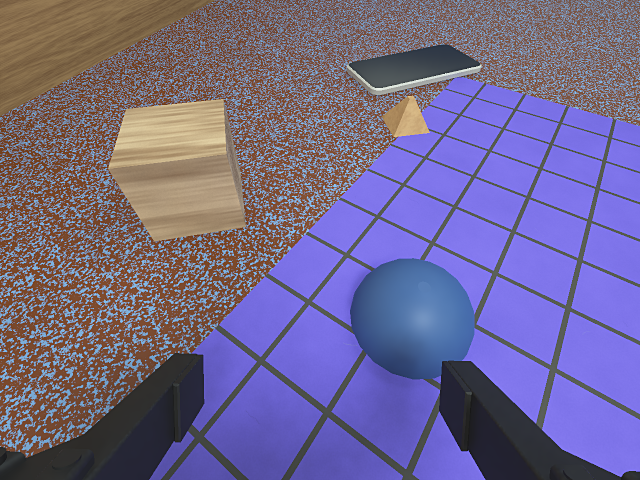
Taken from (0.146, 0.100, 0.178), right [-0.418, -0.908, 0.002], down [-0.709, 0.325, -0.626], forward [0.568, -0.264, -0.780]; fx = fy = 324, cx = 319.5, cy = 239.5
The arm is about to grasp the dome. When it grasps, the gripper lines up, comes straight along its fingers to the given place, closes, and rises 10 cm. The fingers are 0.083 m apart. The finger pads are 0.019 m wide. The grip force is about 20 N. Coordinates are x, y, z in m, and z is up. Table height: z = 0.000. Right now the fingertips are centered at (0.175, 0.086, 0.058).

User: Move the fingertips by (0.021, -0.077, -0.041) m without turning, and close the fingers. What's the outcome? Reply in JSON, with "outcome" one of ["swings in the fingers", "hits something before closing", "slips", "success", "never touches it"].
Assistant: {"outcome": "success"}
